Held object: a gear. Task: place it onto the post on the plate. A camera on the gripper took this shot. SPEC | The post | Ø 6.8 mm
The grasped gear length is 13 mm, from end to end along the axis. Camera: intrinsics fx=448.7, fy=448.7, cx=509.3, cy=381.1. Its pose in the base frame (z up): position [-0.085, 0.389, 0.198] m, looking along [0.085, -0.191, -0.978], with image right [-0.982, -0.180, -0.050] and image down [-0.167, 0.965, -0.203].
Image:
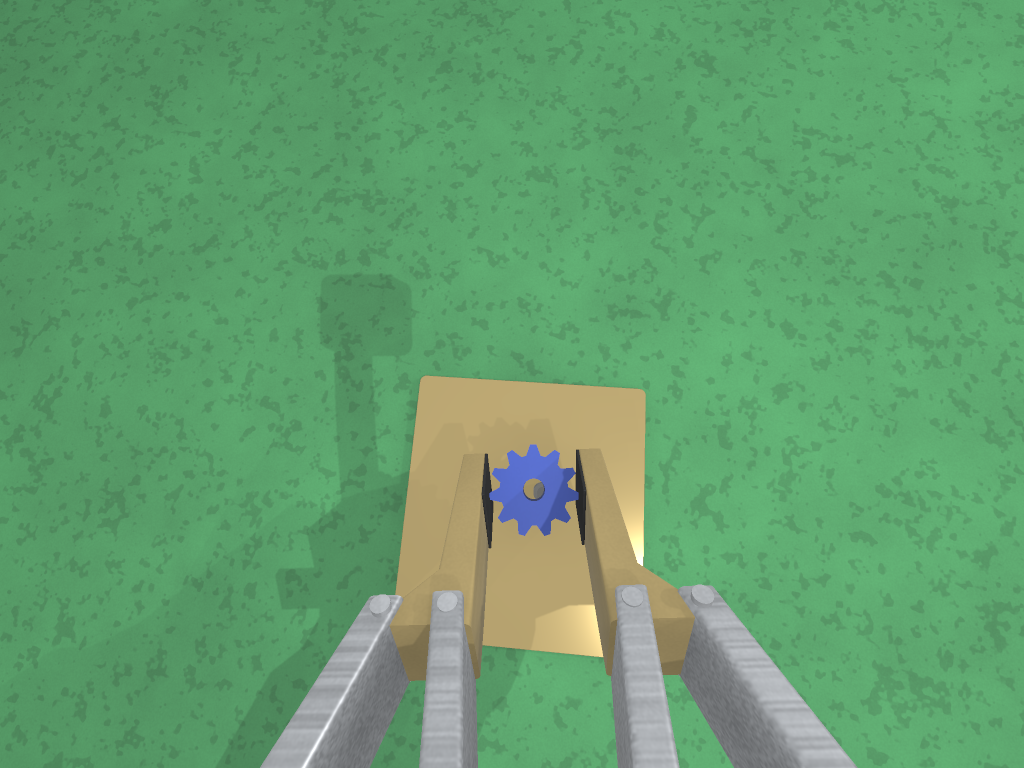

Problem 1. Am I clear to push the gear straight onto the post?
No. Move the gear 3.2 mm right and 1.6 mm down in the image. Then slide it straight on.
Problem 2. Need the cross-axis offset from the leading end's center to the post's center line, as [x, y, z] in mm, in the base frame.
[-3.5, 1.0, 0.0]
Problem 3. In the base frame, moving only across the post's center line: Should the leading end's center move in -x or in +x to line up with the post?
-x
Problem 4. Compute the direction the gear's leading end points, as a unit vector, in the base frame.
[0.00, 0.00, -1.00]
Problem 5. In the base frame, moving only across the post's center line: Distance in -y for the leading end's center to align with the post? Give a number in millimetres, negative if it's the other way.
-1.0
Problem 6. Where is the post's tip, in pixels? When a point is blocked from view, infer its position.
(542, 493)
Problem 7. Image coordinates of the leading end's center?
(533, 488)
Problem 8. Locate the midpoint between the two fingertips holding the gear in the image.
(533, 478)
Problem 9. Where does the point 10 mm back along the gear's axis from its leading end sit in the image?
(533, 489)
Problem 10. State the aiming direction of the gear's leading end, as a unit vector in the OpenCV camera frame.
[0.05, 0.20, 0.98]
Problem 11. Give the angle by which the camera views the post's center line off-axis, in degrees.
2 degrees
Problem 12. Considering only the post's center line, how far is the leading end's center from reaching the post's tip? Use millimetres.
Hard to tell from nearly end-on: about 1 to 19 mm. A side view would help.
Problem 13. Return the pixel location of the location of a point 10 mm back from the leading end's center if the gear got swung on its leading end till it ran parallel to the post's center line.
(533, 489)
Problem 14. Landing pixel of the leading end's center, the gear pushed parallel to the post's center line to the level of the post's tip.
(533, 488)
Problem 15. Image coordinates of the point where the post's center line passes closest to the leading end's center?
(543, 493)
